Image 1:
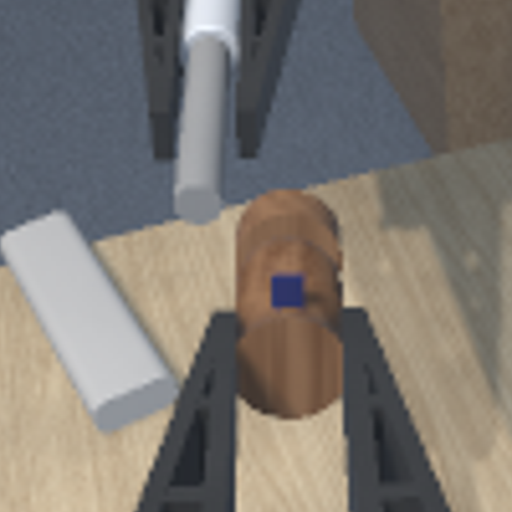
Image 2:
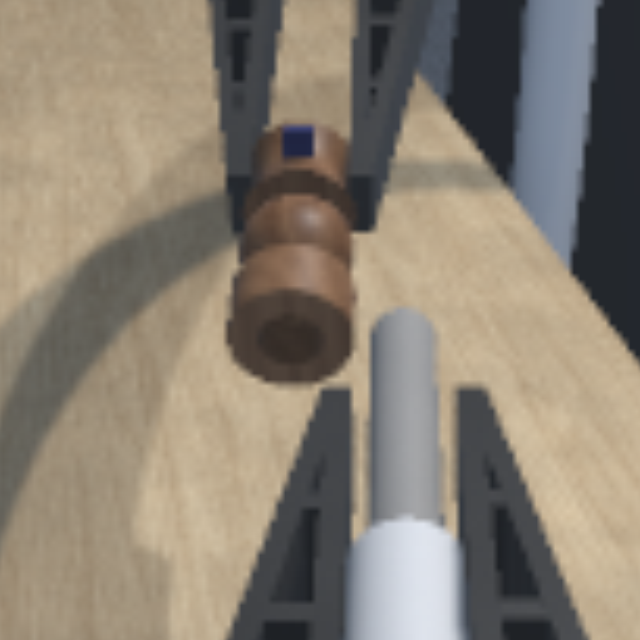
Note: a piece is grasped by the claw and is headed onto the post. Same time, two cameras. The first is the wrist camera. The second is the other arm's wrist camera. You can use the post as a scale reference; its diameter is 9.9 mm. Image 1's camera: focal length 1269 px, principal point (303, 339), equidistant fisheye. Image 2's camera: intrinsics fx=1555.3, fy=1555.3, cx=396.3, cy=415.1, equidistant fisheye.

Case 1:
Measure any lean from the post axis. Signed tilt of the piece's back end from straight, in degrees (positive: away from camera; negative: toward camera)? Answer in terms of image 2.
-12.0°
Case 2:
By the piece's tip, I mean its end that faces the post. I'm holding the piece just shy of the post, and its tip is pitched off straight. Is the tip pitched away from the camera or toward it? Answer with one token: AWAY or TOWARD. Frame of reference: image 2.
AWAY
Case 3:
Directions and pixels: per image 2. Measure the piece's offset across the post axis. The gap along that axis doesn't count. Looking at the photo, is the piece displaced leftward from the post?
Yes
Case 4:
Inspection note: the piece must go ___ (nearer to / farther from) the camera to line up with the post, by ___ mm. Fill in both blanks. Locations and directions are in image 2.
Nearer to, 5 mm
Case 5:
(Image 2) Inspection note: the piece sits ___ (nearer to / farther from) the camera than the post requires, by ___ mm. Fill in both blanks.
Farther from, 5 mm
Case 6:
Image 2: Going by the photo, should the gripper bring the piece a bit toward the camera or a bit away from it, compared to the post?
A bit toward the camera, 5 mm.
